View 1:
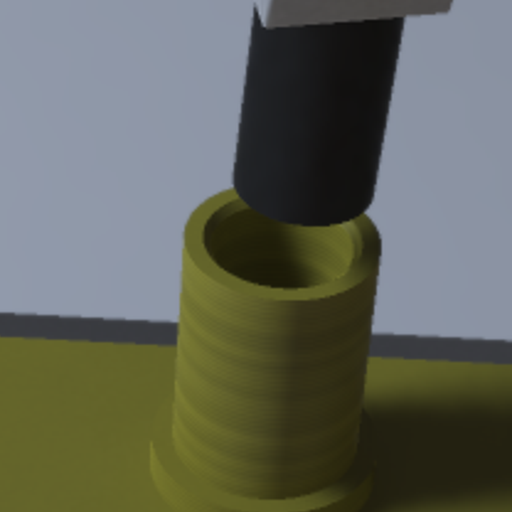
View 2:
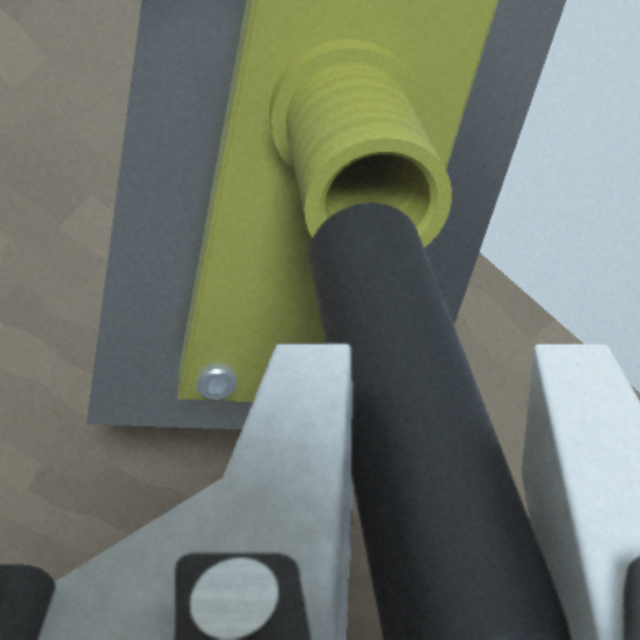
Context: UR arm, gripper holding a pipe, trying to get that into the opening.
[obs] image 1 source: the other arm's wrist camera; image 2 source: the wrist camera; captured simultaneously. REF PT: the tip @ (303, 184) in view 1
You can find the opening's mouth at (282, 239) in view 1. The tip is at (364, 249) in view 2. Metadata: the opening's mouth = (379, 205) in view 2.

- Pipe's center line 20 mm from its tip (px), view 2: (403, 384)
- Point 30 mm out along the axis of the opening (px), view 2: (444, 384)
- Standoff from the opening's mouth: 8.0 mm
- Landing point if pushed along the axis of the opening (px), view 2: (352, 210)
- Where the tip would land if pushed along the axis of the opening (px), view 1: (296, 260)
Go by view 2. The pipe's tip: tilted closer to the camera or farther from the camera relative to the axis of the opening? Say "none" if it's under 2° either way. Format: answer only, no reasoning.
Closer
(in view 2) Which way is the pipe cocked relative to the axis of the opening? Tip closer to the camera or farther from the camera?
Closer
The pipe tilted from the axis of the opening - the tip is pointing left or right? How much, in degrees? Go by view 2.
1° right
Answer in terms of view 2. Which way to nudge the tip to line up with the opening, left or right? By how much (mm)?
3.2 mm right
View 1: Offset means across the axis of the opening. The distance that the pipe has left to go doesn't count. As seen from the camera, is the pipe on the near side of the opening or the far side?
near
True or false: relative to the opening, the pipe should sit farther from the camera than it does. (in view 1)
True
